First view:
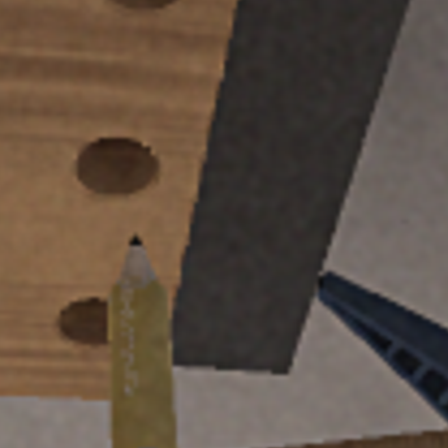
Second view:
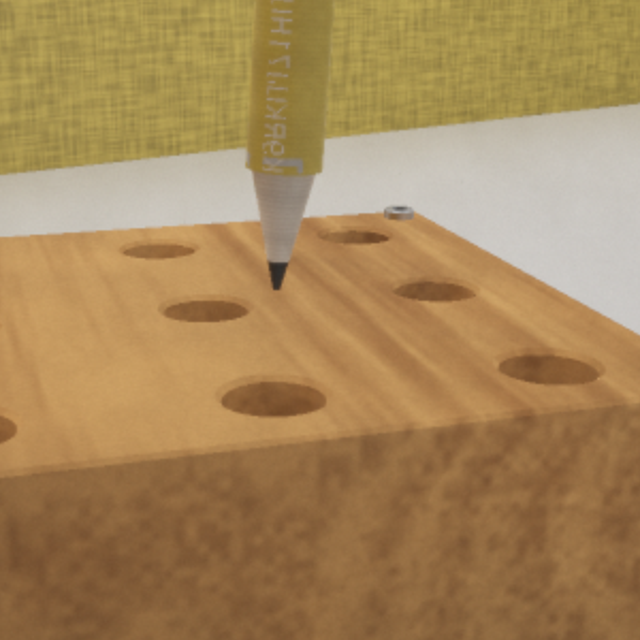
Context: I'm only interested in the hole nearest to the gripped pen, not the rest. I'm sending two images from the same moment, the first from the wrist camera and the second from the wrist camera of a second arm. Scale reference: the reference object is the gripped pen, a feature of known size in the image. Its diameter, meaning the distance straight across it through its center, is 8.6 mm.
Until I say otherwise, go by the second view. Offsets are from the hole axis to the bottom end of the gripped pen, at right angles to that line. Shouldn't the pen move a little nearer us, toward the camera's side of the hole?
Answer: No
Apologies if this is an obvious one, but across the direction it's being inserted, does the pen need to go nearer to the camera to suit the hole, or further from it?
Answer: further
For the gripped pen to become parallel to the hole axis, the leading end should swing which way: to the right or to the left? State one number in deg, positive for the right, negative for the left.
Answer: 3.5
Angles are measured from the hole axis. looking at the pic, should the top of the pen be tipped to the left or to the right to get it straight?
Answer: left
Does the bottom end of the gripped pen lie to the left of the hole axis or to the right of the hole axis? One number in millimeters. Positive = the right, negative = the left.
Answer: 0.3
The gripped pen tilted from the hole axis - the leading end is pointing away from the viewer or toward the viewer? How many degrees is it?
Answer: Toward, 0.4 degrees
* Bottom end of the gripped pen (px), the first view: (135, 235)
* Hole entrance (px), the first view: (115, 170)
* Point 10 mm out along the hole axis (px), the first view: (115, 213)
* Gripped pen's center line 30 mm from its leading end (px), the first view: (141, 379)
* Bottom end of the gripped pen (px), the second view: (276, 289)
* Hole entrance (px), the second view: (273, 394)
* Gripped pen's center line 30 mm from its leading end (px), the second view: (293, 21)
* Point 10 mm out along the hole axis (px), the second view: (273, 315)
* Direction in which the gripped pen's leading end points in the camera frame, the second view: [-0.06, 0.96, 0.28]
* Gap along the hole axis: 14.1 mm
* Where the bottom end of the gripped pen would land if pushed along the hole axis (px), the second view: (276, 404)
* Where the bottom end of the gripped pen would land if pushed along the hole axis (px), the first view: (134, 174)
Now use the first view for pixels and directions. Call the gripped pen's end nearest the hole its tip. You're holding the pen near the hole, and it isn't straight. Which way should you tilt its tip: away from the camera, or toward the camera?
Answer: toward
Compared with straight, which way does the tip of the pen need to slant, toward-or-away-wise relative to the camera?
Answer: Toward the camera
